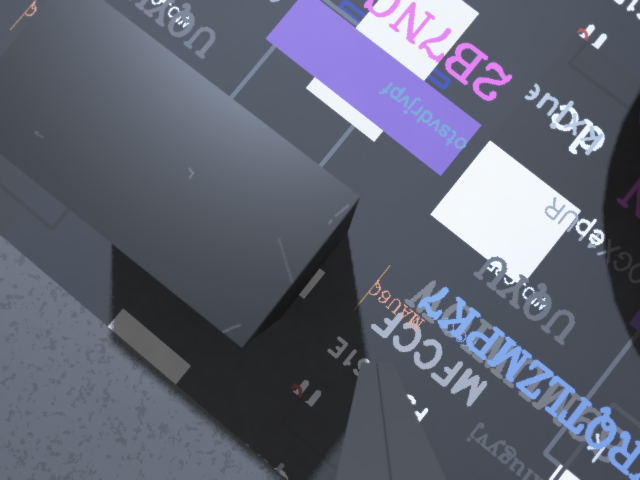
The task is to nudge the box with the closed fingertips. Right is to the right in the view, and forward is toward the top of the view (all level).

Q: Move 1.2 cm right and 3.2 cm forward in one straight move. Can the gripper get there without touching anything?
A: Yes
